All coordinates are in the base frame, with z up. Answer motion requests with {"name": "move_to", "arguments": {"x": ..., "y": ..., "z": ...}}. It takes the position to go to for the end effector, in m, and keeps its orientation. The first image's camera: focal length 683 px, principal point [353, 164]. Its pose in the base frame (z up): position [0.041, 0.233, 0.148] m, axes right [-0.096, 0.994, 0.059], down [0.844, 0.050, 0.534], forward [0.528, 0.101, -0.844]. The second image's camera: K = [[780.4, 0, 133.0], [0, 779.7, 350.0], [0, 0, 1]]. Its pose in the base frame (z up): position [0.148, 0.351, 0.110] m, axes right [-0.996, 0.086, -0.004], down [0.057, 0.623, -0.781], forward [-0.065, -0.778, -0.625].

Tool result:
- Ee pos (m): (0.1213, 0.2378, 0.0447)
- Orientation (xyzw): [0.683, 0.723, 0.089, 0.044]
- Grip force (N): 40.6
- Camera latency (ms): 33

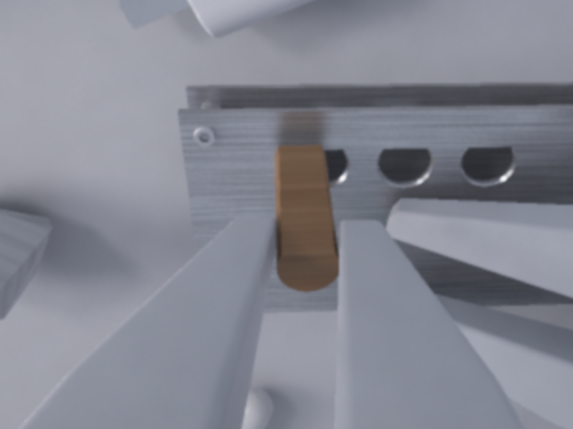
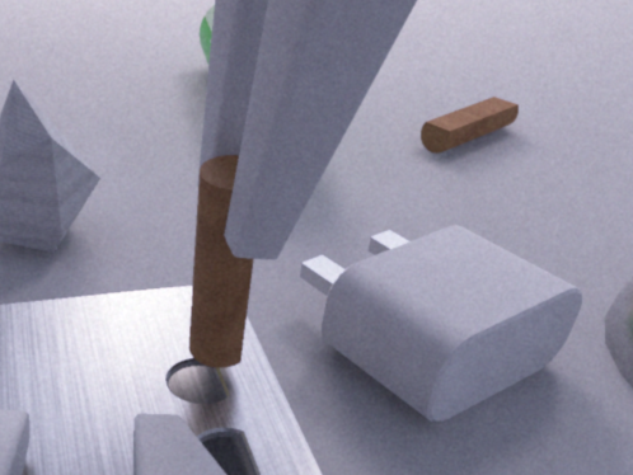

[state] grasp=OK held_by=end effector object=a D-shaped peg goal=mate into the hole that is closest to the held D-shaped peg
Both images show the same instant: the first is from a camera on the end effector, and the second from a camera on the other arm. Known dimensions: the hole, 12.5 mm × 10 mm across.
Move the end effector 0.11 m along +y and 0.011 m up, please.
{"name": "move_to", "arguments": {"x": 0.1213, "y": 0.3478, "z": 0.0557}}

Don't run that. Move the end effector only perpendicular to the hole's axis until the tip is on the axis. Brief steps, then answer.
Now at (0.1213, 0.2378, 0.0447)
Move by (0.0039, 0.0050, 0.0000)
x: 0.1213 + 0.0039 = 0.1252
y: 0.2378 + 0.0050 = 0.2428
z: 0.0447 + 0.0000 = 0.0447
So: {"name": "move_to", "arguments": {"x": 0.1252, "y": 0.2428, "z": 0.0447}}
